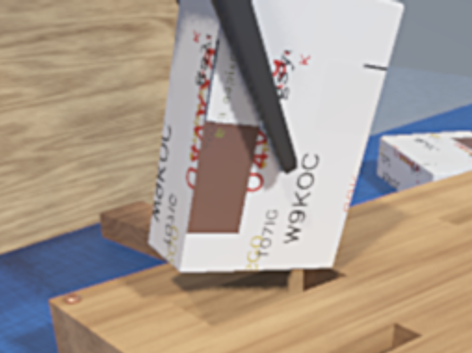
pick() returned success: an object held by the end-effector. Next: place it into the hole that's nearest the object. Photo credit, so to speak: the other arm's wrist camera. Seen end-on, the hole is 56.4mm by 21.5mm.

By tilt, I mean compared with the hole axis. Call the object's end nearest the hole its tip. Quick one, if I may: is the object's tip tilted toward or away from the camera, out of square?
Toward

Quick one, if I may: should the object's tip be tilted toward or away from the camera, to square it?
Away

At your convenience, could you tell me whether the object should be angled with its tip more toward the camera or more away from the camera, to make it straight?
Away

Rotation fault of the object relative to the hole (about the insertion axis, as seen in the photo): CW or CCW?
CW

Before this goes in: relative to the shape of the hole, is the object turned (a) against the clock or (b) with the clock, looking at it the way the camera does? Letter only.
b

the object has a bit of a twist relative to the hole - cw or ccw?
cw

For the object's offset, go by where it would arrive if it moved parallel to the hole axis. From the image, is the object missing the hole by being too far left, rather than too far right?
Yes

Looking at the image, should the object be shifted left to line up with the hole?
No

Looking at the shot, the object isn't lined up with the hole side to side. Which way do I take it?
Right

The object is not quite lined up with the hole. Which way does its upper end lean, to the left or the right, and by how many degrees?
To the right, 12°

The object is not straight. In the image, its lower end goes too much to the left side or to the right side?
left

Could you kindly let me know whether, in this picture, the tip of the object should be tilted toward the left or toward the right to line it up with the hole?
The tip should be tilted toward the right.

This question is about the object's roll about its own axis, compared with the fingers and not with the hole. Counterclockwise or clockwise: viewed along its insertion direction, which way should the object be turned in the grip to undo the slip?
It should be turned clockwise in the grip.
